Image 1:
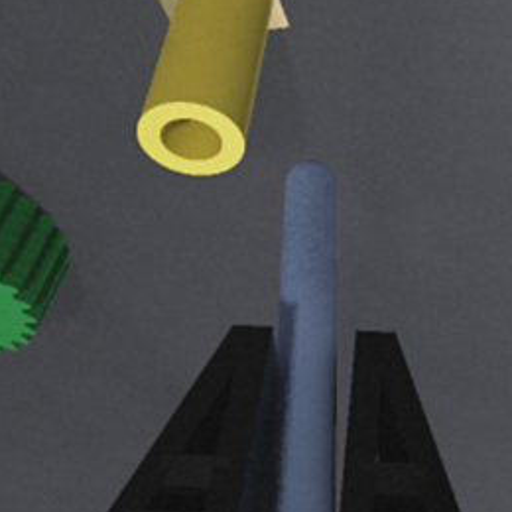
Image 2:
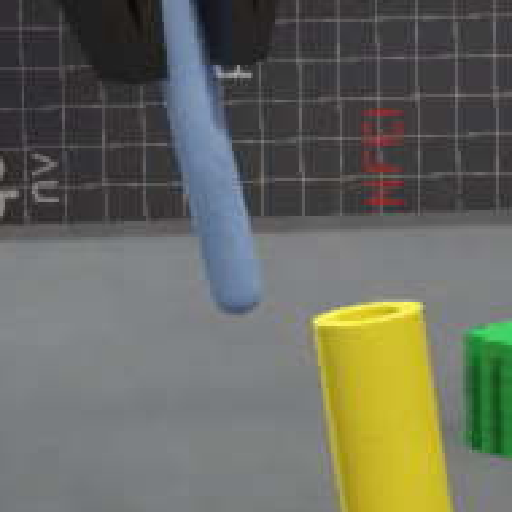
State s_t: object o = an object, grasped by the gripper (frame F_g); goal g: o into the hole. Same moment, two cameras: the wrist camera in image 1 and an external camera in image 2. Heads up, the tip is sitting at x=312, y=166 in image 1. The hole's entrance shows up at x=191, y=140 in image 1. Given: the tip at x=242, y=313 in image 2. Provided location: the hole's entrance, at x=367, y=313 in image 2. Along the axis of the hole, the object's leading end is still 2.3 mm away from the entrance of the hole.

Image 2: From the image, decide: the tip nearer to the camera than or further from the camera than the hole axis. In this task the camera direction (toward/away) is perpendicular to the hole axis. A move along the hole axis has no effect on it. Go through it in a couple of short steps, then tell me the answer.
Image 2: tip at x=242, y=313, hole at x=367, y=313
Image 1: tip at x=312, y=166, hole at x=191, y=140
Let g be the gap along the axis, d the offset away from image 2's camera, and s the offset to the right in image 2
s ≈ -10.6 mm
In image 2 it looks 1.6 mm out along the axis: 0.98 g + 0.18 d = 1.6
In image 1 it looks -0.3 mm out along the axis: 0.75 g + 0.66 d - 0.03 s = -0.3
Solving: g = 2.3 mm, d = -3.5 mm
So: nearer
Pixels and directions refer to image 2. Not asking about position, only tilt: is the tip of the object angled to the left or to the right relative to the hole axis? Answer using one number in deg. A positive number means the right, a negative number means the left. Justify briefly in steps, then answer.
Tip at x=242, y=313
20 mm back along its center line: x=189, y=86
If it were straight, that would be at x=206, y=82
The difference has a component of 17.2 px to the left
At about 11.84 px/mm, that's 17.2 / 11.84 = 1.5 mm
Its rear end leans asin(1.5 / 20) = 4° that way, so its tip points to the right
So: 4
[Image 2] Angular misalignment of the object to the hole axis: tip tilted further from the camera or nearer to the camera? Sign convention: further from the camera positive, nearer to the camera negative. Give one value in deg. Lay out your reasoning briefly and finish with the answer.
If it were straight, the object would be seen about 80° from end-on
It's seen about 79° from end-on
Its rear end leans 80 - 79 = 1° nearer to the camera, so its tip points further from the camera
So: 1
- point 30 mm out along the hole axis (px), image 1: x=111, y=450
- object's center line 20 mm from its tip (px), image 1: x=306, y=361
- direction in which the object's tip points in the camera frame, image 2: [0.23, 0.96, 0.18]
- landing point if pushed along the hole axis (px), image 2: x=246, y=339
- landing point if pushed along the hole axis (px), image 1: x=314, y=148
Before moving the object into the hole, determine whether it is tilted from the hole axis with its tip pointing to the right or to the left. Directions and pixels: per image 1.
left
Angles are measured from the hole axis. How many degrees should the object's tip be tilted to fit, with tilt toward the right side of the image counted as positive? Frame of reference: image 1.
4°
